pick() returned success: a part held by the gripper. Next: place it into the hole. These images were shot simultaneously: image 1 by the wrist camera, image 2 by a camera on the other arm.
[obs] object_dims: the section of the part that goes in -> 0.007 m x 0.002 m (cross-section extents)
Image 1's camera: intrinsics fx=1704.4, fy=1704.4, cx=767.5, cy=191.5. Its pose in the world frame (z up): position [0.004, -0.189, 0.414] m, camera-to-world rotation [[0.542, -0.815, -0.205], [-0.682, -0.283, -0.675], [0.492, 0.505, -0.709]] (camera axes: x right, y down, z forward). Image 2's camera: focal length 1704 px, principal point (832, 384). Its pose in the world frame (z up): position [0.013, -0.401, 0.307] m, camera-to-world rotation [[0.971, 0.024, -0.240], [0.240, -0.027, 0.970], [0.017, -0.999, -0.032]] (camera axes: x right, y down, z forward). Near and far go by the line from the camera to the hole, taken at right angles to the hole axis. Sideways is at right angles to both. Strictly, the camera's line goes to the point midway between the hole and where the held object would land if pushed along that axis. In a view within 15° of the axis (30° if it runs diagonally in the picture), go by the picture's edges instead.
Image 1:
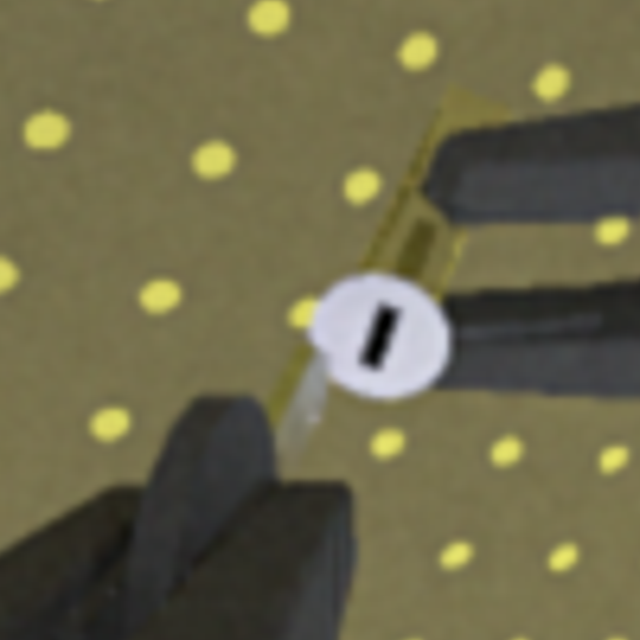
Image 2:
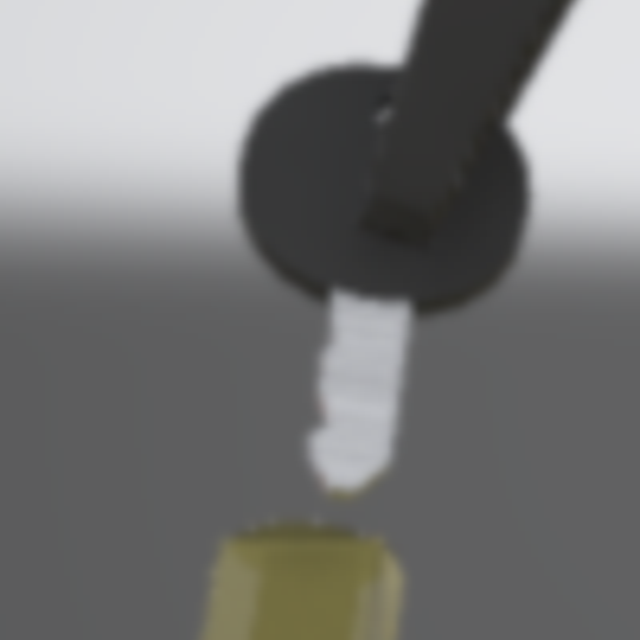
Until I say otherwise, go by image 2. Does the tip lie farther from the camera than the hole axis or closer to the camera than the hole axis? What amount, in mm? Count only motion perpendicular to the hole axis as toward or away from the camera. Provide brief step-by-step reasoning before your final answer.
Image 2: tip at (340, 492), hole at (314, 556)
Image 1: tip at (318, 363), hole at (379, 337)
Let g be the gap along the axis, d the offset away from image 2's camera, and s the offset to the right in image 2
s ≈ 1.3 mm
In image 2 it looks 5.6 mm out along the axis: 0.92 g - 0.39 d = 5.6
In image 1 it looks -4.1 mm across the axis (right is positive): -0.93 d - 0.37 s = -4.1
Solving: g = 7.7 mm, d = 3.9 mm
Final answer: Farther, 3.9 mm

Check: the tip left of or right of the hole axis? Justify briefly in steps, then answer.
Tip at (340, 492), hole at (314, 556)
Gap along the axis ≈ 7.7 mm
Pushed straight in, it lands at (327, 576)
Its miss has a component of 16.0 px right
Scale that way ≈ 12.64 px/mm
Offset = 16.0 / 12.64 = 1.3 mm
Final answer: Right

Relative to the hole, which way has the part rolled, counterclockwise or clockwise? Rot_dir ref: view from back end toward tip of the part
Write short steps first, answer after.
Across its tip, its midline runs from (327, 491) to (353, 494)
Matched to the hole, that would run from (328, 493) to (352, 492)
So it's rolled about 19° counterclockwise
Final answer: Counterclockwise
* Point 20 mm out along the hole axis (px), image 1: (330, 451)
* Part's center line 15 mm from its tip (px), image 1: (273, 453)
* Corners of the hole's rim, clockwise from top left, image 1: (378, 300), (403, 309), (381, 372), (356, 364)
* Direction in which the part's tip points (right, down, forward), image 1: [0.00, -0.41, 0.91]
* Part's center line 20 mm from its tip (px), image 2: (370, 295)
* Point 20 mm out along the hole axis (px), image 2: (348, 344)
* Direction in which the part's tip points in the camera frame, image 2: [0.00, 0.87, -0.50]
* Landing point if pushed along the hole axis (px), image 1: (337, 322)

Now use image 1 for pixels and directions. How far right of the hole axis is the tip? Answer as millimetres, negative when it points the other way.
-4.1

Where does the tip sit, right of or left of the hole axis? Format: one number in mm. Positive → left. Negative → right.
4.1
